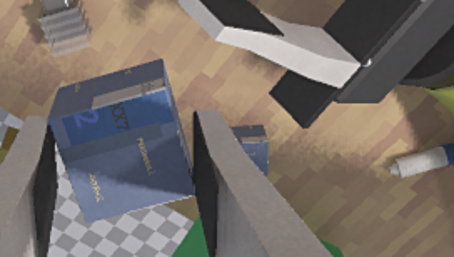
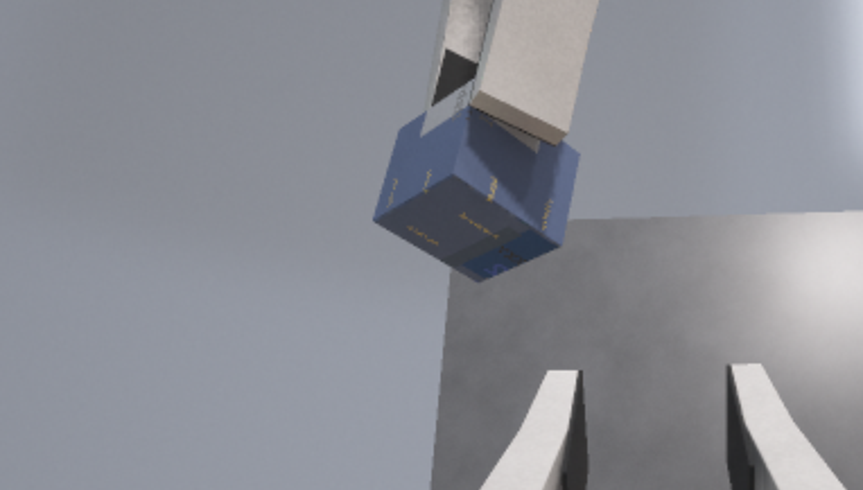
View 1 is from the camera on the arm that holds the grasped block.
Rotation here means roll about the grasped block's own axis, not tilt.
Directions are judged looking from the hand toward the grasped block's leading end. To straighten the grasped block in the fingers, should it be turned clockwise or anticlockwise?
clockwise
